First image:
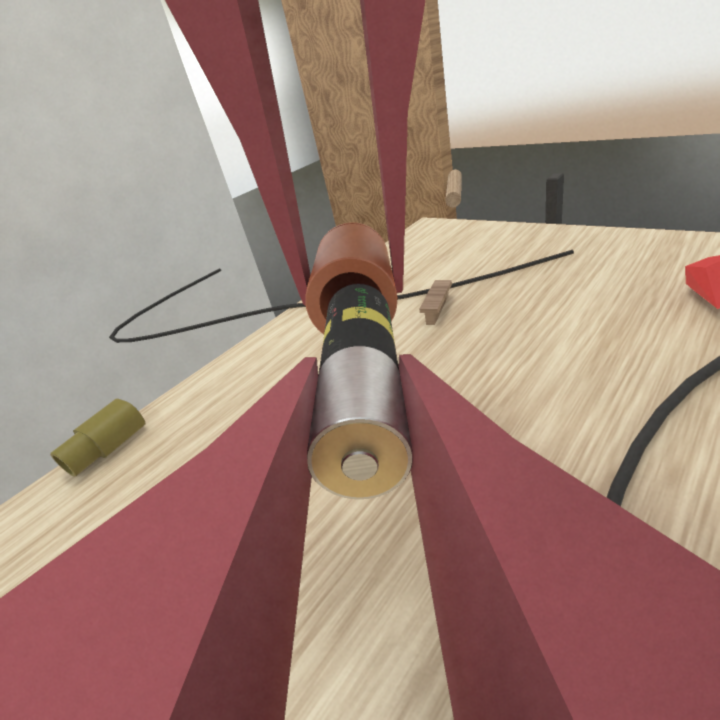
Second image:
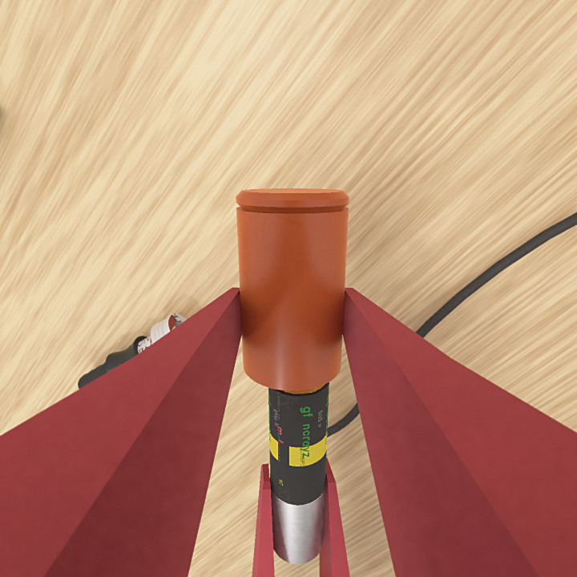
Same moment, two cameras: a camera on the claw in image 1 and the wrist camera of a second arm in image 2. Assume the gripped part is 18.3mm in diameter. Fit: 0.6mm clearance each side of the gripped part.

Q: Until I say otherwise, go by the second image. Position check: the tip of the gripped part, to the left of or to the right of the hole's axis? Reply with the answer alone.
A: right
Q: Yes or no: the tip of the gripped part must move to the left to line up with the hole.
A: yes
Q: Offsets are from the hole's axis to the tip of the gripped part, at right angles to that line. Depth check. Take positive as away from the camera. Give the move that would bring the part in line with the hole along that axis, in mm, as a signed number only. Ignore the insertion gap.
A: -1.4
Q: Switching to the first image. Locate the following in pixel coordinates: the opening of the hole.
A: (351, 303)
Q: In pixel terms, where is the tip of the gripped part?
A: (358, 313)
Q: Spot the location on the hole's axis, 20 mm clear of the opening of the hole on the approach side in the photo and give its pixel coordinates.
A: (350, 330)
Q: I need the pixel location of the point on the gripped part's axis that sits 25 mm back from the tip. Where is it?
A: (358, 352)
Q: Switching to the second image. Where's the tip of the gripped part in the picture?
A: (298, 377)
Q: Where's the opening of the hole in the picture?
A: (292, 363)
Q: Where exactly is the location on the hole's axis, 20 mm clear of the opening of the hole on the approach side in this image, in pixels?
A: (291, 421)
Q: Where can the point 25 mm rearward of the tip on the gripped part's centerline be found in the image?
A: (298, 446)
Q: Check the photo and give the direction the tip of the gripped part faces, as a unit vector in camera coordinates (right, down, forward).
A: [0.00, -0.95, -0.31]
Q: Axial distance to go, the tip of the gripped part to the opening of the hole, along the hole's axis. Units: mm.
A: 5.4 mm
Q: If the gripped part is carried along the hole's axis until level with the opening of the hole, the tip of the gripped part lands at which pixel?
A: (298, 361)
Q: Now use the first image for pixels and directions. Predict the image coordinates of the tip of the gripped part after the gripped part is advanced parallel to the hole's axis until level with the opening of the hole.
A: (358, 306)
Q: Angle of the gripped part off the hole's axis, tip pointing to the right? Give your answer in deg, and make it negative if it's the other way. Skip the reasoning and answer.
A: 0
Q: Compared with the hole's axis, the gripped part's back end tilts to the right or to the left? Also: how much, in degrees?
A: 0°
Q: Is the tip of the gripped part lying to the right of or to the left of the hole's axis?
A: right
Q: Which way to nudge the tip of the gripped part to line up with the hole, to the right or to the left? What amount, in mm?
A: left, 2.2 mm
